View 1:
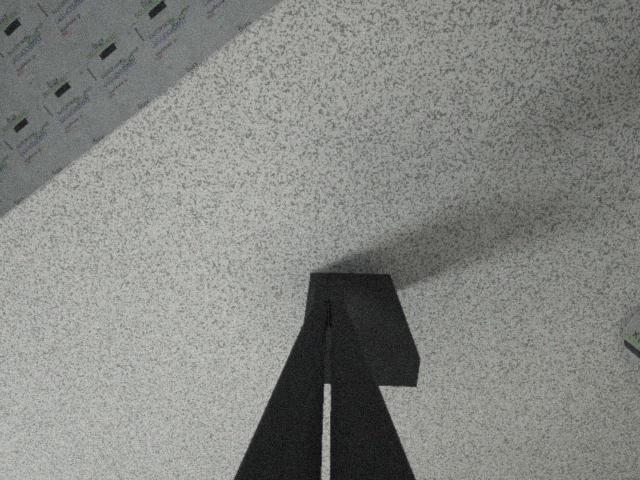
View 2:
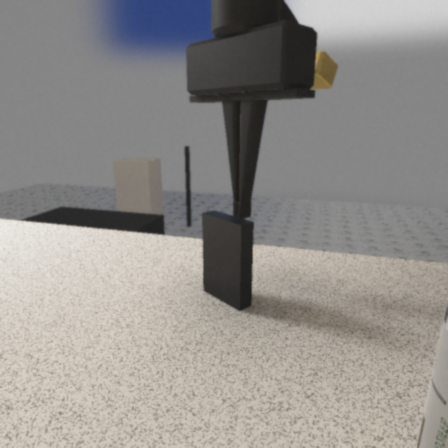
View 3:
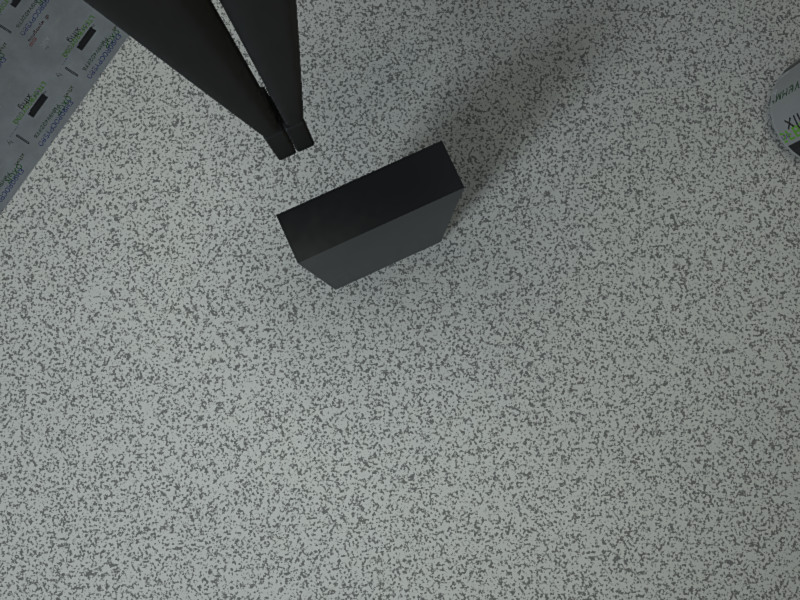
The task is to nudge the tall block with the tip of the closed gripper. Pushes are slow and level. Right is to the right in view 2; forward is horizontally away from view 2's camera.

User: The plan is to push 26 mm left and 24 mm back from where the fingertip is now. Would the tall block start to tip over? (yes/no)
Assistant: yes
